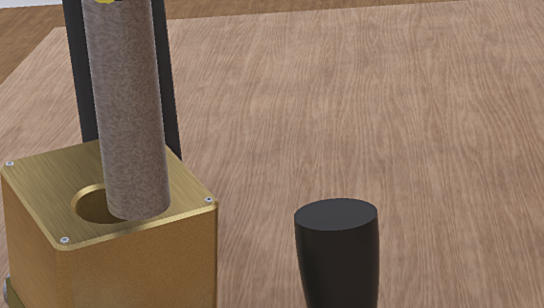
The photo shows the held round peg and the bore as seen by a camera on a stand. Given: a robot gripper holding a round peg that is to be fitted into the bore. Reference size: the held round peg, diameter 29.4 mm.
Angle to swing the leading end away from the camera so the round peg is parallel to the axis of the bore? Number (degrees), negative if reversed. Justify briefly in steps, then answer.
If it were straight, the round peg would be seen about 56° from end-on
It's seen about 60° from end-on
Its back end leans 60 - 56 = 4° farther from the camera, so its leading end points closer to the camera
=> 4

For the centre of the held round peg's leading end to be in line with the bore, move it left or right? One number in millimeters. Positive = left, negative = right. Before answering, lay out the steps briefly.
Leading end at (139, 203), bore at (108, 202)
Gap along the axis ≈ 11.1 mm
Pushed straight in, it lands at (139, 223)
Its miss has a component of 30.7 px right
Scale that way ≈ 2.11 px/mm
Offset = 30.7 / 2.11 = 14.5 mm
=> 14.5

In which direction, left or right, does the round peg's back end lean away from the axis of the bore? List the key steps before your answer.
Leading end at (139, 203)
50 mm back along its center line: (128, 108)
If it were straight, that would be at (136, 110)
The difference has a component of 8.2 px left
At about 2.25 px/mm, that's 8.2 / 2.25 = 3.6 mm
Its back end leans asin(3.6 / 50) = 4° that way, so its leading end points right
=> Left

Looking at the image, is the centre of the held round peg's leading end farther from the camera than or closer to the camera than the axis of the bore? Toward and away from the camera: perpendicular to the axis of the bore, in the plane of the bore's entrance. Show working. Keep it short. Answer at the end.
Leading end at (139, 203), bore at (108, 202)
Gap along the axis ≈ 11.1 mm
Pushed straight in, it lands at (139, 223)
Its miss has a component of 21.9 px closer to the camera
Scale that way ≈ 1.18 px/mm
Offset = 21.9 / 1.18 = 18.6 mm
=> Closer
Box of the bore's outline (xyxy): [75, 184, 141, 221]
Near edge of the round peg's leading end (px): (140, 220)
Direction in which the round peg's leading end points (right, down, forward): [0.05, 0.87, 0.48]
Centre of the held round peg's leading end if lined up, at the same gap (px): (107, 183)
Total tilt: 5°
